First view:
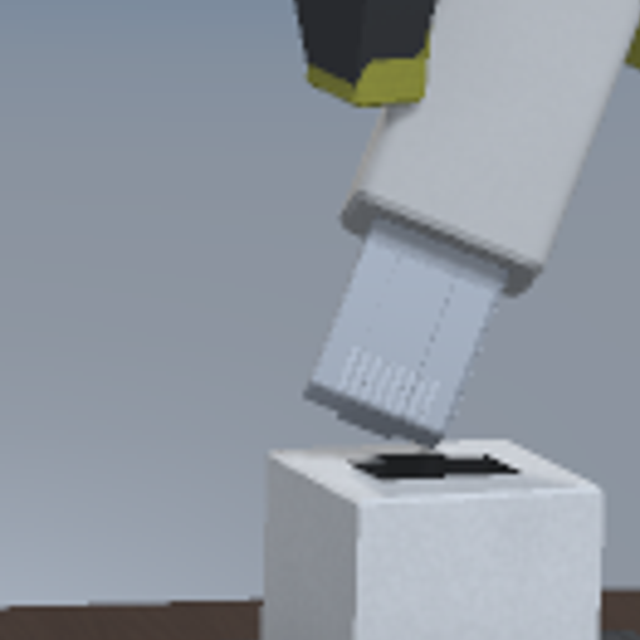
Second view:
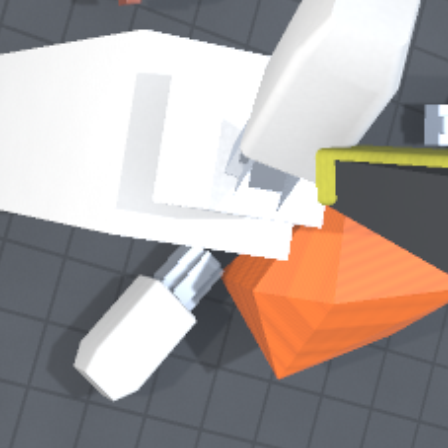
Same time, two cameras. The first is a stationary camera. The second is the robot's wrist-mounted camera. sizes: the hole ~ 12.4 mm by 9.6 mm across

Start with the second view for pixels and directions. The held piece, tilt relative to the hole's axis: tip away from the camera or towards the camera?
Away
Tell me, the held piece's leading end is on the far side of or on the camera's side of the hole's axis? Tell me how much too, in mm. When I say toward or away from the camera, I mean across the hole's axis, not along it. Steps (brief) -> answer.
The second view: tip at (263, 173), hole at (275, 149)
The first view: tip at (372, 417), hole at (434, 468)
Let g be the gap along the axis, d the offset away from the second view's camera, and s the offset downward in the second view
s ≈ 3.6 mm
In the second view it looks -1.7 mm out along the axis: 0.51 g + 0.86 d - 0.02 s = -1.7
In the first view it looks 3.9 mm out along the axis: 0.98 g - 0.18 d - 0.1 s = 3.9
Solving: g = 3.6 mm, d = -4.0 mm
So: 4.0 mm to the camera's side
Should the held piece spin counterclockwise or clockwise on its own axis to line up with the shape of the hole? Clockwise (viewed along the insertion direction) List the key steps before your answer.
Across its tip, its midline runs from (235, 162) to (291, 184)
Matched to the hole, that would run from (234, 170) to (292, 176)
So it's rolled about 18° clockwise
So: Counterclockwise
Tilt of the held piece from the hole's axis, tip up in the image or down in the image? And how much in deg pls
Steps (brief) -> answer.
Tip at (263, 173)
30 mm back along its center line: (333, 65)
If it were straight, that would be at (388, 182)
The difference has a component of 114.9 px up in the image
At about 8.08 px/mm, that's 114.9 / 8.08 = 14.2 mm
Its back end leans asin(14.2 / 30) = 28° that way, so its tip points down in the image
So: 28° down
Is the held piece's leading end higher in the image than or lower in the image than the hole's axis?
Lower
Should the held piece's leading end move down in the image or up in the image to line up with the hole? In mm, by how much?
3.6 mm up
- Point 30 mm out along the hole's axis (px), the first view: (446, 99)
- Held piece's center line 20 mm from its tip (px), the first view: (459, 194)
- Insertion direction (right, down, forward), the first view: [-0.05, 0.98, 0.17]
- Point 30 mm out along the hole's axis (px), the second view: (398, 154)
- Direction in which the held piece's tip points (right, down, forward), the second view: [-0.14, 0.48, 0.87]
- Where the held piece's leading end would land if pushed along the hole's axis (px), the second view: (251, 172)
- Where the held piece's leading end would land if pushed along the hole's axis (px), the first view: (371, 461)
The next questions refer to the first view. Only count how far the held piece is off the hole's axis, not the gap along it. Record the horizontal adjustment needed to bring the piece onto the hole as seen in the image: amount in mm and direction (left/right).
5.1 mm right
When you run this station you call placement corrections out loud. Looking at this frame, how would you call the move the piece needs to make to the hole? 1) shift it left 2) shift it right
2
